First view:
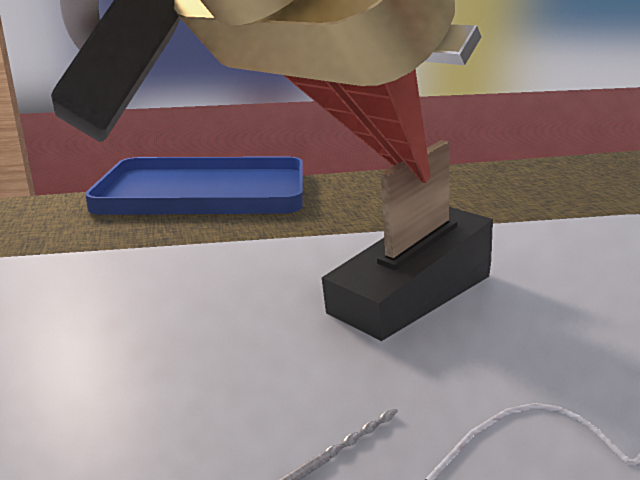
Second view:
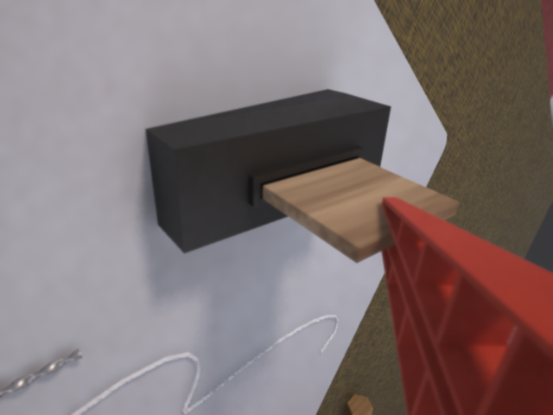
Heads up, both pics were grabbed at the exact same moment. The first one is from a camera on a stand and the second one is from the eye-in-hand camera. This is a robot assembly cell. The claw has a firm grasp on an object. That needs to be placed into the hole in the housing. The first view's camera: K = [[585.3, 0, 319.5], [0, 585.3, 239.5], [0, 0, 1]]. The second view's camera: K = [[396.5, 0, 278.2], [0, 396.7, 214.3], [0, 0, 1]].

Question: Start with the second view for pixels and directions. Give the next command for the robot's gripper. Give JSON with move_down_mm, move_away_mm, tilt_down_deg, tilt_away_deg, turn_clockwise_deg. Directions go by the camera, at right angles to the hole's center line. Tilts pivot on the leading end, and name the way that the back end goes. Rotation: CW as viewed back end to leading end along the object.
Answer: {"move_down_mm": -0.1, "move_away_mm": 0.2, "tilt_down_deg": 0, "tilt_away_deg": 0, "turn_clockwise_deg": 0}
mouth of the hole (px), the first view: (418, 238)
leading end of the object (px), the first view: (418, 236)
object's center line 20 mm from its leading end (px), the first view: (417, 203)
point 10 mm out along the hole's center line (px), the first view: (418, 222)
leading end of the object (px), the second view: (315, 176)
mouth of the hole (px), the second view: (313, 175)
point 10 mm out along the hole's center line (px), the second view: (331, 184)
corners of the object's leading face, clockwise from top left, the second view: (263, 185), (359, 158), (358, 169), (262, 198)
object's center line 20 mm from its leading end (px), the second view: (352, 196)
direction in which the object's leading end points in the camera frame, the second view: [-0.60, -0.42, 0.68]
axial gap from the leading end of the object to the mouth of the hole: 1.2 mm
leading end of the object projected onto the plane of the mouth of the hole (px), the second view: (312, 175)
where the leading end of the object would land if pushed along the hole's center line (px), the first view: (418, 238)
